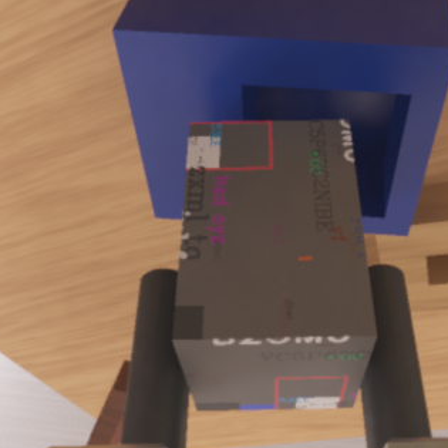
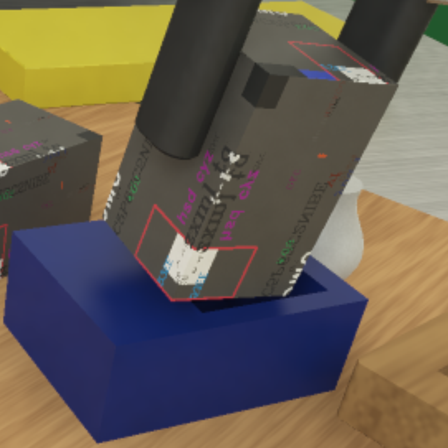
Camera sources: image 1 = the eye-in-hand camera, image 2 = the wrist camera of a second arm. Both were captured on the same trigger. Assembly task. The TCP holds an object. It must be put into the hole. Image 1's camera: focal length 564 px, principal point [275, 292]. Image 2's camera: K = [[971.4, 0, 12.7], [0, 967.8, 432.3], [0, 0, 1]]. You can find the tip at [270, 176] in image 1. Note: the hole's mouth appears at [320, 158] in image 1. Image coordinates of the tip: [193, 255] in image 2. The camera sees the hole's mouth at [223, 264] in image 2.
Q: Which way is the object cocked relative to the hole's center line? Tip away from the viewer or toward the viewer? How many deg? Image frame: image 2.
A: 0°
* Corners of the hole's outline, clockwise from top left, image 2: [123, 238], [242, 222], [328, 290], [202, 313]
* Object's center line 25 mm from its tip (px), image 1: [272, 259]
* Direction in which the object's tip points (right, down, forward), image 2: [-0.24, 0.72, 0.65]
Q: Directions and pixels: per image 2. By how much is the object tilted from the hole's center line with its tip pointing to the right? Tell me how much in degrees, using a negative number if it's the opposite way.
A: -9
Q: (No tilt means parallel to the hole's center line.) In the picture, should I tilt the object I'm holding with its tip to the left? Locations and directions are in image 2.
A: No
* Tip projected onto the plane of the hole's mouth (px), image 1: [272, 162]
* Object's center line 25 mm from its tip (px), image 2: [234, 163]
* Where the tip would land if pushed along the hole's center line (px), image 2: [189, 274]
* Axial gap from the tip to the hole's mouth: 5.3 mm
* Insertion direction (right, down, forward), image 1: [0.10, -0.79, 0.61]
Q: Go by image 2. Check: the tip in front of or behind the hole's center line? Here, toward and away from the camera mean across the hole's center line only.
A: In front
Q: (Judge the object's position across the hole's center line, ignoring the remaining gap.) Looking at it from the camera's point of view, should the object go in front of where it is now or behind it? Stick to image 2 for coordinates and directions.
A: behind
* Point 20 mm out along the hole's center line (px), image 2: [242, 190]
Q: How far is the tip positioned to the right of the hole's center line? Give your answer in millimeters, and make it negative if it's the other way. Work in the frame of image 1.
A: -11.8
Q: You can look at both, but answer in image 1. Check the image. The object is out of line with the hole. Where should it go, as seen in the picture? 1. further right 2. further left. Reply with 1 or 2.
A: 1
